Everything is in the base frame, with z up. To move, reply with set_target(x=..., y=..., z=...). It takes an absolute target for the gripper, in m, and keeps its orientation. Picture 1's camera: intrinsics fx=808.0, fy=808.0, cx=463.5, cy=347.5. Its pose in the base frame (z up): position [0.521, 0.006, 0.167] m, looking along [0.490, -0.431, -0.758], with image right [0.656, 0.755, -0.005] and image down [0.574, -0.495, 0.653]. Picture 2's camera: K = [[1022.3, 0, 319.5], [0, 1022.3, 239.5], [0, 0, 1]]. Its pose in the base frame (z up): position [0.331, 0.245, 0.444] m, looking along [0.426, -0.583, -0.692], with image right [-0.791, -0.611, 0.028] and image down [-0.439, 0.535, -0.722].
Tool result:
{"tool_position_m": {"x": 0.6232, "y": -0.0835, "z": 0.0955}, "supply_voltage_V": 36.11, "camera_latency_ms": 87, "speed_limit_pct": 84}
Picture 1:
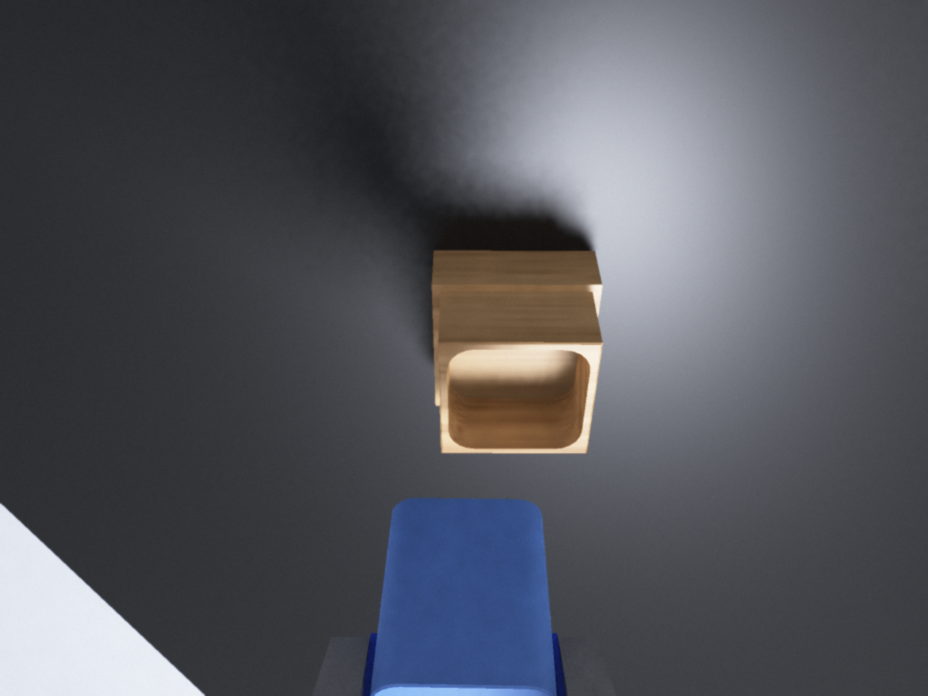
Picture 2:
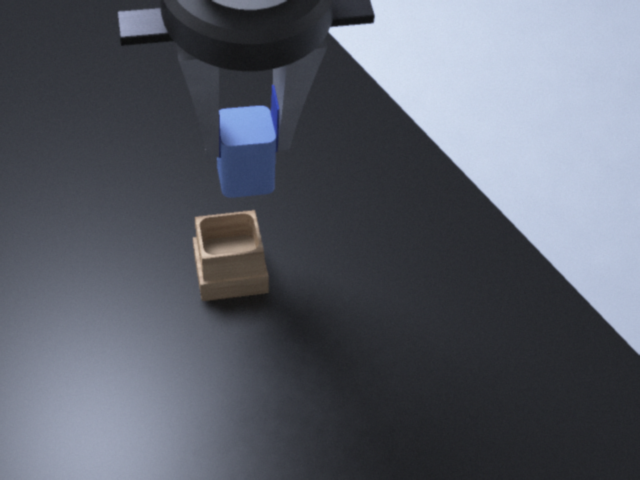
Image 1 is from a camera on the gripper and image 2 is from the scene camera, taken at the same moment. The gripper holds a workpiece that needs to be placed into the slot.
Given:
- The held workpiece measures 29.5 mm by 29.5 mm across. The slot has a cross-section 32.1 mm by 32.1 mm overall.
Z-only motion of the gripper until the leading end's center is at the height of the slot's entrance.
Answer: set_target(x=0.6232, y=-0.0835, z=0.0594)
